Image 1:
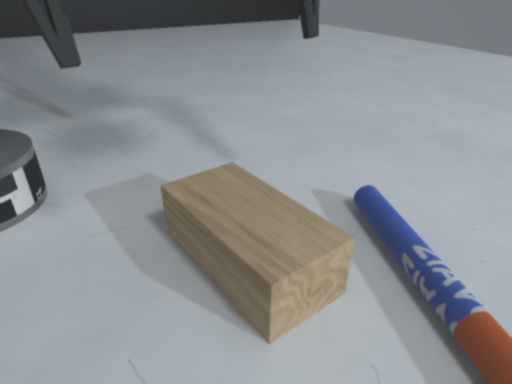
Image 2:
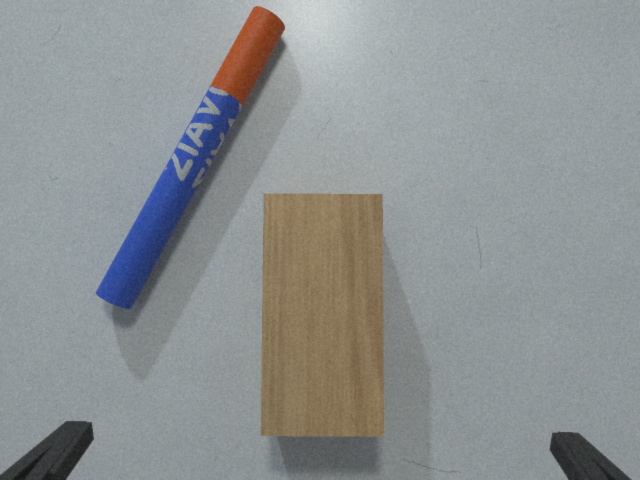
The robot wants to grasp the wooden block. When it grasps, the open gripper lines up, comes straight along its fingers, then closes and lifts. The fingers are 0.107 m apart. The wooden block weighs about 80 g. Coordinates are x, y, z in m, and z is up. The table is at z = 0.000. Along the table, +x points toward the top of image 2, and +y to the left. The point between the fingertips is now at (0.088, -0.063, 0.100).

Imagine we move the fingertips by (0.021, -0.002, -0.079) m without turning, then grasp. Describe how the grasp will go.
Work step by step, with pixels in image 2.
Open fingertips: (192, 313) and (461, 319)
Their height above the table: 0.021 m
Way in: clear.
The fingers overlap it by 0.013 m from their tips.
Width at the pads: 0.045 m
Once gripped, the pads press on it head-on.
Weight: about 80 g
Center of mass: (322, 309)
The pads can hold that.
Answer: It's held firmly, and lifts cleanly.
